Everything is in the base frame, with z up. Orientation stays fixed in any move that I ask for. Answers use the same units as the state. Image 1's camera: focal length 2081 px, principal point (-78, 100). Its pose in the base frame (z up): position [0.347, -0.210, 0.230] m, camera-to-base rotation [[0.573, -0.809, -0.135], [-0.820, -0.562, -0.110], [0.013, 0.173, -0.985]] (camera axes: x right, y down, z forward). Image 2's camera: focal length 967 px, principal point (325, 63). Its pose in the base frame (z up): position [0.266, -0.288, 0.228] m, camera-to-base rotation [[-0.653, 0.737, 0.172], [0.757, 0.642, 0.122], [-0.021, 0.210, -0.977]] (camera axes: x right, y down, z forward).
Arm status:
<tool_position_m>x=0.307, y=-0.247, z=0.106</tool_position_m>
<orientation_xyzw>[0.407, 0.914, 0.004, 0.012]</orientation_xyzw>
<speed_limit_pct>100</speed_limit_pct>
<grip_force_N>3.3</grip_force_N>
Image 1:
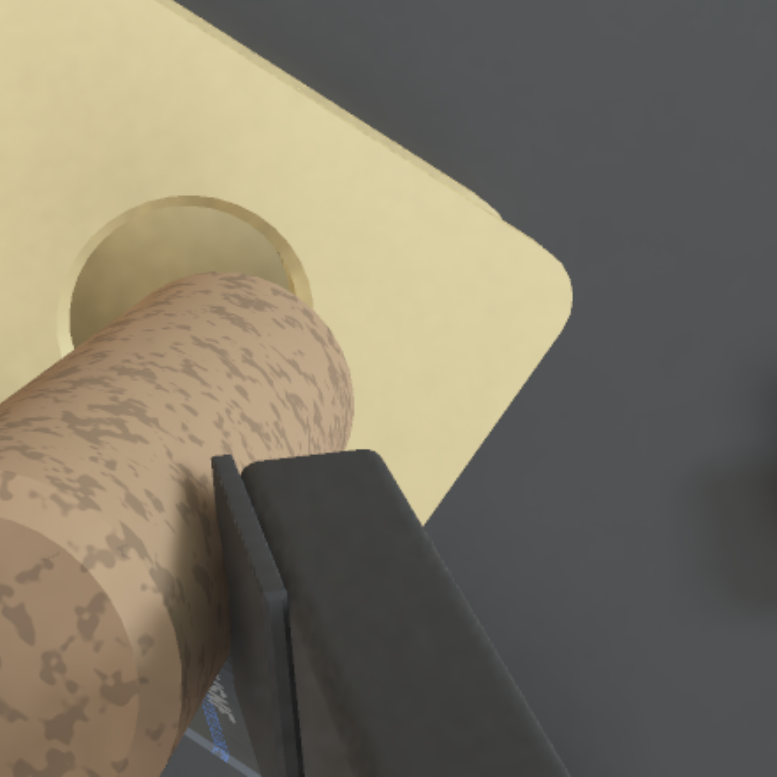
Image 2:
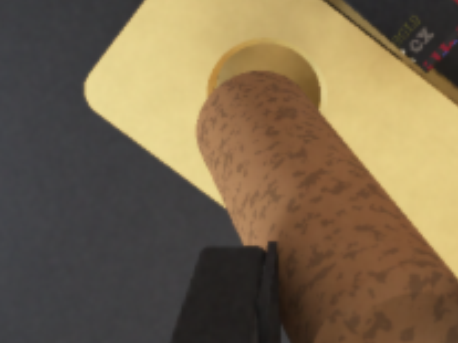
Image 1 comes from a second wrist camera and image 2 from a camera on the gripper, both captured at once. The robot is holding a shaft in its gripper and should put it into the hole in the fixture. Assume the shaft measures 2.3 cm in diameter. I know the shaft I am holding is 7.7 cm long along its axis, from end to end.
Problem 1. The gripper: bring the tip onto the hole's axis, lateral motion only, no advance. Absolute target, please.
x=0.307, y=-0.246, z=0.106
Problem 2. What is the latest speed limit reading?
100%
